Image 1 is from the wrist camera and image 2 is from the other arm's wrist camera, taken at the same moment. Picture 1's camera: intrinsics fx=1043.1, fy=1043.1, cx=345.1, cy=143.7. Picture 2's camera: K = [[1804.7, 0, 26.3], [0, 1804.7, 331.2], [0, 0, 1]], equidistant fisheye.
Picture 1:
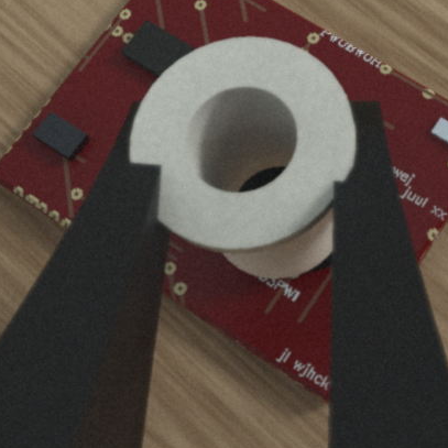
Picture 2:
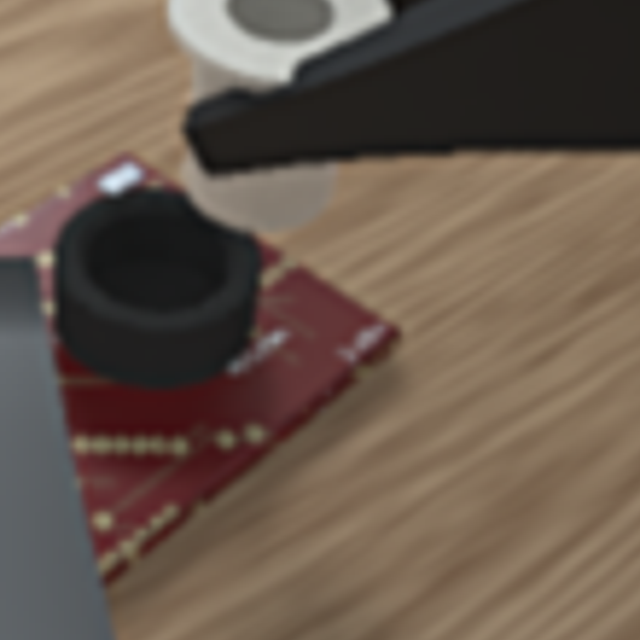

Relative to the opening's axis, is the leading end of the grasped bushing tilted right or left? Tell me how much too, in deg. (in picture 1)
3° right
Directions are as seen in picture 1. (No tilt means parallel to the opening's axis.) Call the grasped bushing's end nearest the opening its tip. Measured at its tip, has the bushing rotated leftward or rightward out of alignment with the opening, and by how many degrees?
Rightward, 3°
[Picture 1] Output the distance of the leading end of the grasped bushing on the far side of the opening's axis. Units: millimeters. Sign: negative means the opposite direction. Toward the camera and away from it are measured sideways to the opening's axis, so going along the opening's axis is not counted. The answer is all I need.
-11.3
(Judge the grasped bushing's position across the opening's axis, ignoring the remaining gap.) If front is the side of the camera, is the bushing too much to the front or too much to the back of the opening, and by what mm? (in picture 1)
Too much to the front, 11.3 mm.
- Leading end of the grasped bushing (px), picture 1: [278, 210]
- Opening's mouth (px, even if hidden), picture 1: [290, 167]
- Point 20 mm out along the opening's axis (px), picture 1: [276, 117]
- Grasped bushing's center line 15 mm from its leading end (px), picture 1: [259, 173]
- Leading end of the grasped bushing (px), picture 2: [259, 178]
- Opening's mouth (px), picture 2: [158, 254]
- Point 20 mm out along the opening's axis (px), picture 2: [168, 135]
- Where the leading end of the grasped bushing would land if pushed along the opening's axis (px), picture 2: [247, 268]
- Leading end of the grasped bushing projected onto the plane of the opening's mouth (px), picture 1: [289, 241]
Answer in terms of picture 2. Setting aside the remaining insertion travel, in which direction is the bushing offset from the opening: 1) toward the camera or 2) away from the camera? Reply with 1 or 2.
1
